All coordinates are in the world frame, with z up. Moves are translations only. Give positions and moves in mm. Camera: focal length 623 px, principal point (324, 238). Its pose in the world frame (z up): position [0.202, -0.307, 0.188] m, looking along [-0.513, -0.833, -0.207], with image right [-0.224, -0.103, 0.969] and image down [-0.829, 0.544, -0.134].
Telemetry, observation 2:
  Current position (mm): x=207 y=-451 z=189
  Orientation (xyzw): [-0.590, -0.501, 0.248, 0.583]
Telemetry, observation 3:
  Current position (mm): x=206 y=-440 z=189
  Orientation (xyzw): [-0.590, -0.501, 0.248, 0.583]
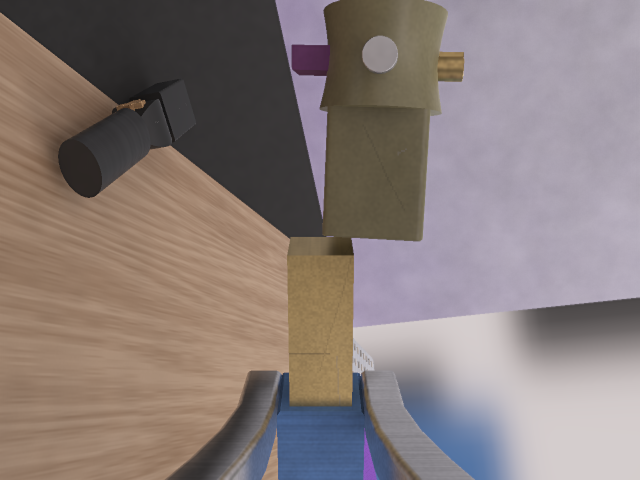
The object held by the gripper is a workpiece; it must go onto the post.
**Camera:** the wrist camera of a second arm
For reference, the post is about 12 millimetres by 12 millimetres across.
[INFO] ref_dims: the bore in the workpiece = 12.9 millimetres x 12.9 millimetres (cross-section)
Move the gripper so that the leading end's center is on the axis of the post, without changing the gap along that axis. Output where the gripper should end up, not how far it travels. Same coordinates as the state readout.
x=209 y=-438 z=179
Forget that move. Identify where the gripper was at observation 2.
x=207 y=-451 z=189
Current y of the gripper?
-440 mm
